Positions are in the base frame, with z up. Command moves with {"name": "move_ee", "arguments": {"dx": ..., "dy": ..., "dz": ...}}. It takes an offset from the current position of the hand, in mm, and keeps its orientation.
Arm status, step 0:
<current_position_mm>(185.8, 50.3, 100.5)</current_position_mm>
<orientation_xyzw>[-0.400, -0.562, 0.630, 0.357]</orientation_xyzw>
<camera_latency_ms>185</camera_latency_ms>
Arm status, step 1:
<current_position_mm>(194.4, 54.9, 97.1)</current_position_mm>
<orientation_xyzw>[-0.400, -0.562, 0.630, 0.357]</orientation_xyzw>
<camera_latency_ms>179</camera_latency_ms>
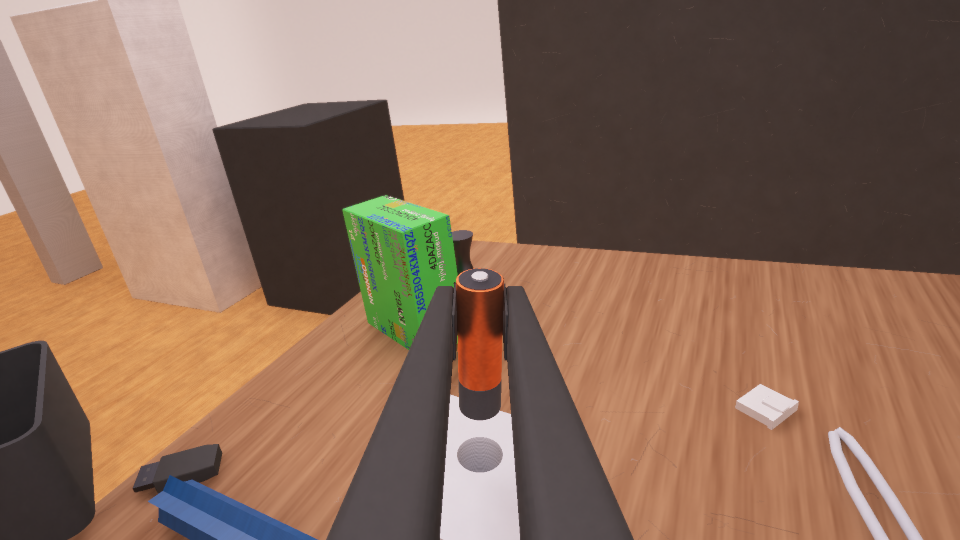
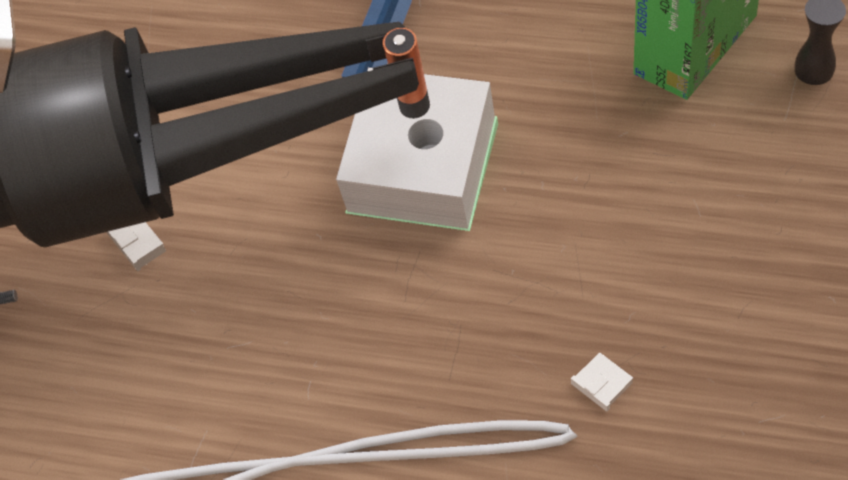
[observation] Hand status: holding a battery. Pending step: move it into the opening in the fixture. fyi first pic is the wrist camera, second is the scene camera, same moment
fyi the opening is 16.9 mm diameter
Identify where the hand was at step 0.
(185.8, 50.3, 100.5)
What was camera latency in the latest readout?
179 ms
